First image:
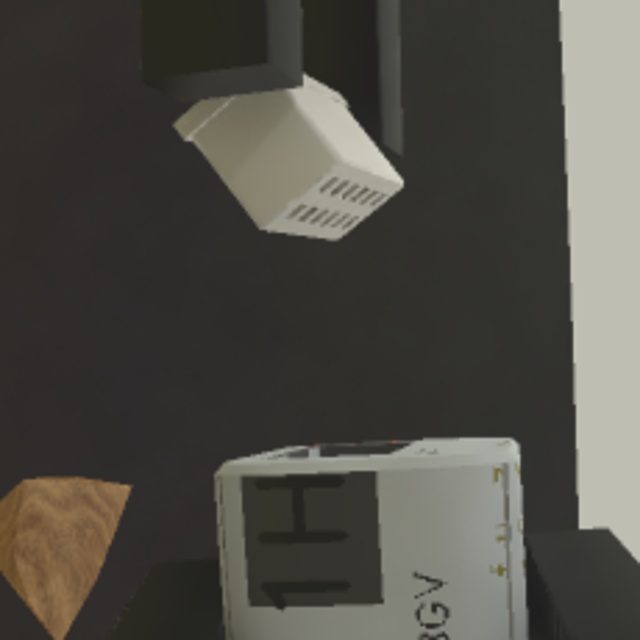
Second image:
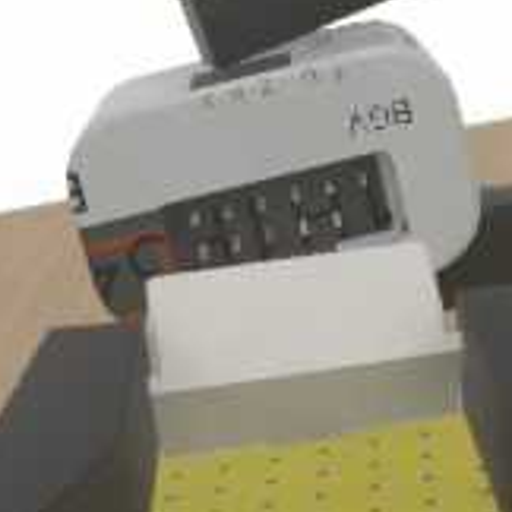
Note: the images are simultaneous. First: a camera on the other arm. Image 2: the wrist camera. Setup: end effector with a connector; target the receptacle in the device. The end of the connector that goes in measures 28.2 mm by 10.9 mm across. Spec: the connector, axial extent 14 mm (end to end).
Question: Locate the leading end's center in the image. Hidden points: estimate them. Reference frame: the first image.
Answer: (339, 205)

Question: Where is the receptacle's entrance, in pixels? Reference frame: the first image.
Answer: (350, 450)

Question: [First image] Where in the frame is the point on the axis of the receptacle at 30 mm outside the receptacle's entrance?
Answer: (338, 171)

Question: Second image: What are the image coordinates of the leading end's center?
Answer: (288, 290)

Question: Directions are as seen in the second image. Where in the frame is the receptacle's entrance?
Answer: (283, 222)

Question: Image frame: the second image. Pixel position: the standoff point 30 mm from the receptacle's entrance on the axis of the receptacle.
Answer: (289, 302)

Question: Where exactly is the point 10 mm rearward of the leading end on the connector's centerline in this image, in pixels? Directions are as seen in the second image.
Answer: (303, 371)

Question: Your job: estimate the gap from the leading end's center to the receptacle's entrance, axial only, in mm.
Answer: 26.3 mm

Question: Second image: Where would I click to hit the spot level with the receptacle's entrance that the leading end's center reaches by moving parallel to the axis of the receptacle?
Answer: (283, 222)

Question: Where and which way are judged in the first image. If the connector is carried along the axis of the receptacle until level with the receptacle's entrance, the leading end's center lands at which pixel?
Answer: (350, 450)

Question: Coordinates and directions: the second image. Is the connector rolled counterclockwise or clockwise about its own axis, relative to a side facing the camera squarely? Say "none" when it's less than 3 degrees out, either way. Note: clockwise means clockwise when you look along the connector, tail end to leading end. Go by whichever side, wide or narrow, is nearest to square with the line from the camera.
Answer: Clockwise

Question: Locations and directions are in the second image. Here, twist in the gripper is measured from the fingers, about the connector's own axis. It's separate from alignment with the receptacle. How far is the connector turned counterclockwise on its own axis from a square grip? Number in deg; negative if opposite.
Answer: -1.3

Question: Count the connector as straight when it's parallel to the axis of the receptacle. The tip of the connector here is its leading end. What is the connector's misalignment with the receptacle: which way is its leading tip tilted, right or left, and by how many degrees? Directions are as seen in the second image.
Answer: Left, 5.0 degrees

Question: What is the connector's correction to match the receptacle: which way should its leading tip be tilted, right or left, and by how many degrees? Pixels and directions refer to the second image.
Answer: Right, 5.0 degrees

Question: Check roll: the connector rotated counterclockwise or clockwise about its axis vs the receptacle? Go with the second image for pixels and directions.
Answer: Clockwise

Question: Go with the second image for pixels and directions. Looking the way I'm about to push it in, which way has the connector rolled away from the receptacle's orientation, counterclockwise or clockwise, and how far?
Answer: Clockwise, 8.8°.

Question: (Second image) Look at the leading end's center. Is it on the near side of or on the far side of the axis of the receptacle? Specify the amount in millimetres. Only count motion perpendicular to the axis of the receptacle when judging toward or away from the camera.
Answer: 0.0 mm

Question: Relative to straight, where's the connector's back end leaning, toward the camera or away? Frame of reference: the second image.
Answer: It's leaning away from the camera.

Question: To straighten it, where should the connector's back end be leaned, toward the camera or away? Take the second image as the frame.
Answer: It should be leaned toward the camera.

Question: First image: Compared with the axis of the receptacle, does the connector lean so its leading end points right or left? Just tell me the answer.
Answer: Right

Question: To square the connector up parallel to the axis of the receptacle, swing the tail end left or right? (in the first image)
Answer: Right

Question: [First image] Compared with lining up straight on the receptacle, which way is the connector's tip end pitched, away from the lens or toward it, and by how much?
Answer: Toward the lens, 6.2°

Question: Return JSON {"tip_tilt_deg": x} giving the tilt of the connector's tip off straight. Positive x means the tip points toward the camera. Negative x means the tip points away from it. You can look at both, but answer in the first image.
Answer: {"tip_tilt_deg": 6.2}
